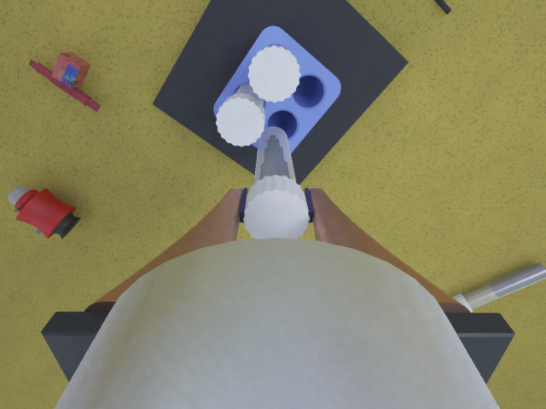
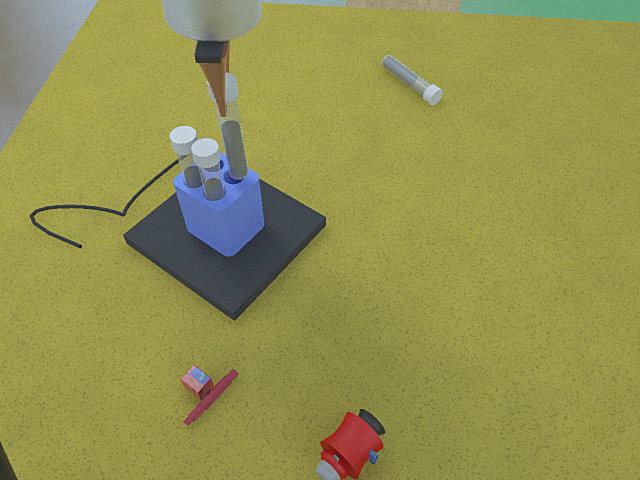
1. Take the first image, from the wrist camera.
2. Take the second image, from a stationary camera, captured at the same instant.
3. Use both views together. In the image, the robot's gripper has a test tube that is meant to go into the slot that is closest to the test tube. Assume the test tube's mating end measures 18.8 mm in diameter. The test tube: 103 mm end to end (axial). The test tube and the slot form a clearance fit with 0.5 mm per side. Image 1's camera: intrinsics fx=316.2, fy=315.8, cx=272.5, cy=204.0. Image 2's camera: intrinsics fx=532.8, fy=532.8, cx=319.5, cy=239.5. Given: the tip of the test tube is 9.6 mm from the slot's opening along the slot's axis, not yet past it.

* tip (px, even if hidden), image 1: x=273, y=140
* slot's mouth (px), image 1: x=282, y=125
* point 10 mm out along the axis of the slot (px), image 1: x=282, y=130
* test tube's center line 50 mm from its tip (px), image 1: x=274, y=167
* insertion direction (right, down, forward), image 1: [0.01, -0.48, 0.88]
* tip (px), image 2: x=239, y=173
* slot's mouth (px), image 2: x=233, y=176
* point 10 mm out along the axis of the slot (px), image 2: x=232, y=168
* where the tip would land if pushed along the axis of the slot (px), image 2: x=240, y=180
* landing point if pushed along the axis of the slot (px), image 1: x=273, y=136
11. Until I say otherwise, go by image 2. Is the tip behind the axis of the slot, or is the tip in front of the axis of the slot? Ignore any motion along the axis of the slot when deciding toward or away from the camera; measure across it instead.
in front
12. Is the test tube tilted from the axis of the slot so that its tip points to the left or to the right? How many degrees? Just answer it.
right, 1°
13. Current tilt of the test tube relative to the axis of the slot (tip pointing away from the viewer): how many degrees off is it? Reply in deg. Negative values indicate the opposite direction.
-1
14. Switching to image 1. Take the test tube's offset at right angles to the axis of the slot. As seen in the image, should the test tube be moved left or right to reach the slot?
Right
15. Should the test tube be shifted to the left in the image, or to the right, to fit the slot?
It should be shifted to the right.
